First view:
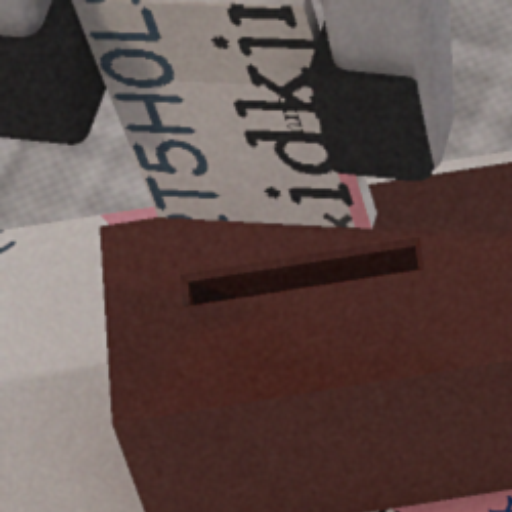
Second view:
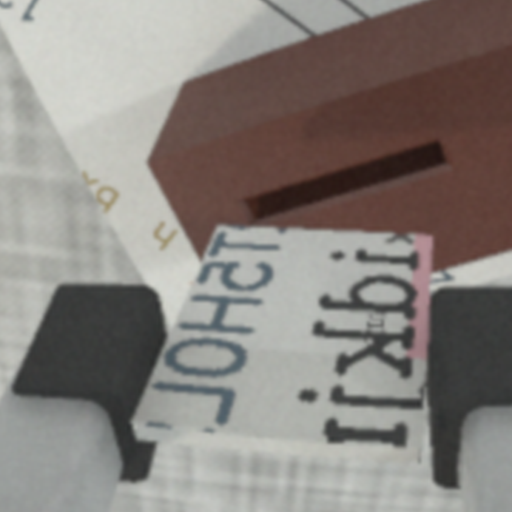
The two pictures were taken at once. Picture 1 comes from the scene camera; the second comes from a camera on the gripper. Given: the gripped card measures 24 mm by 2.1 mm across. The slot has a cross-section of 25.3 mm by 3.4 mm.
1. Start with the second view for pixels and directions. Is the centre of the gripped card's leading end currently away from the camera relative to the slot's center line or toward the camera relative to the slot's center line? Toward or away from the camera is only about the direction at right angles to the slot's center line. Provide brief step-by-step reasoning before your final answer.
The second view: leading end at x=324, y=237, slot at x=344, y=184
The first view: leading end at x=267, y=216, slot at x=302, y=271
Let g be the gap along the axis, d the offset away from the second view's camera, and s the offset to the right in the second view
s ≈ -1.9 mm
In the second view it looks 6.0 mm out along the axis: 0.52 g + 0.86 d + 0.02 s = 6.0
In the first view it looks 6.6 mm out along the axis: 0.63 g - 0.67 d - 0.38 s = 6.6
Solving: g = 10.2 mm, d = 0.8 mm
=> away

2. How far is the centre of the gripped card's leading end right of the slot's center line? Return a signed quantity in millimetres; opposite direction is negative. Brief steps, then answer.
Leading end at x=324, y=237, slot at x=344, y=184
Gap along the axis ≈ 10.2 mm
Pushed straight in, it lands at x=327, y=190
Its miss has a component of 16.0 px left
Scale that way ≈ 8.25 px/mm
Offset = 16.0 / 8.25 = 1.9 mm
=> -1.9

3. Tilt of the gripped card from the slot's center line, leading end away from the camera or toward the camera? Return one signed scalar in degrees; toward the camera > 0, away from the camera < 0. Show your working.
Leading end at x=324, y=237
30 mm back along its center line: x=277, y=428
If it were straight, that would be at x=308, y=440
The difference has a component of 8.2 px toward the camera
At about 7.93 px/mm, that's 8.2 / 7.93 = 1.0 mm
Its tail end leans asin(1.0 / 30) = 2° that way, so its leading end points away from the camera
=> -2

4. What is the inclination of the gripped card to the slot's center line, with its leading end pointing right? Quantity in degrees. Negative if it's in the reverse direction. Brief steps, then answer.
Leading end at x=324, y=237
30 mm back along its center line: x=277, y=428
If it were straight, that would be at x=308, y=440
The difference has a component of 31.6 px left
At about 11.99 px/mm, that's 31.6 / 11.99 = 2.6 mm
Its tail end leans asin(2.6 / 30) = 5° that way, so its leading end points right
=> 5

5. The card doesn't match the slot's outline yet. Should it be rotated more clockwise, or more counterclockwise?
It should be rotated more counterclockwise.

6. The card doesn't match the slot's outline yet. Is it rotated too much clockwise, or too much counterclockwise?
It's rotated too much clockwise.
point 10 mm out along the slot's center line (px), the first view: x=287, y=213
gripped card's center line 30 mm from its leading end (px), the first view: x=194, y=10
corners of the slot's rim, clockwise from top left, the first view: x=186, y=278, x=414, y=242, x=418, y=265, x=188, y=302
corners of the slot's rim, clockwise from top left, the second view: x=243, y=202, x=440, y=142, x=448, y=166, x=254, y=224
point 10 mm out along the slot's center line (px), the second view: x=341, y=231
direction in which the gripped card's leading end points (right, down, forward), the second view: [0.09, -0.49, 0.87]
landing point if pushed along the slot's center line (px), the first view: x=282, y=275

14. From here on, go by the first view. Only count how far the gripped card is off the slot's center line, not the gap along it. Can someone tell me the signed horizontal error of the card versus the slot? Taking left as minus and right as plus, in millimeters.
-2.2 mm

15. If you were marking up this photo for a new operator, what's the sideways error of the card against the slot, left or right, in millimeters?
Left, 2.2 mm
